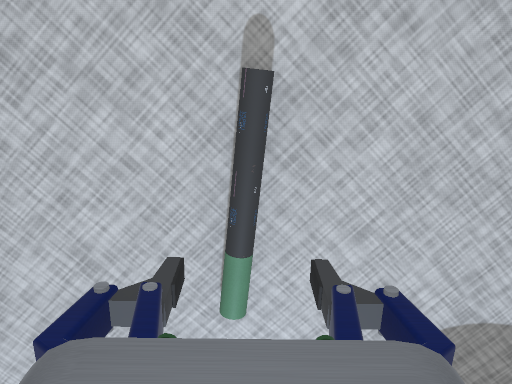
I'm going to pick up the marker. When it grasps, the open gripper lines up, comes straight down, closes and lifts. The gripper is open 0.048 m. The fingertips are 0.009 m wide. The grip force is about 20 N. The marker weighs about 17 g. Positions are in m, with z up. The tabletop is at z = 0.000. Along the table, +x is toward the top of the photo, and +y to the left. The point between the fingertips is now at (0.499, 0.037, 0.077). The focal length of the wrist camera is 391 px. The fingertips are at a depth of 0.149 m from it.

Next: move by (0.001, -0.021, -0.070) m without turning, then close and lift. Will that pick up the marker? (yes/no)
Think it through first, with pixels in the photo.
Open fingertips: (242, 203) and (329, 204)
Their height above the table: 0.007 m
Way in: a finger hits the marker at (241, 215).
Answer: no

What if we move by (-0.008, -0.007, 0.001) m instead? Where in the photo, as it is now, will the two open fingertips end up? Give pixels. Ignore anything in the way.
(203, 289) and (327, 290)

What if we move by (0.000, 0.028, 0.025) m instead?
(82, 307) and (232, 309)

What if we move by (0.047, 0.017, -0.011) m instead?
(137, 139) and (267, 142)

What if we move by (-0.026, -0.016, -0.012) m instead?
(229, 309) and (340, 310)

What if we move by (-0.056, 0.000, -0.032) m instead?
(201, 335) and (296, 336)
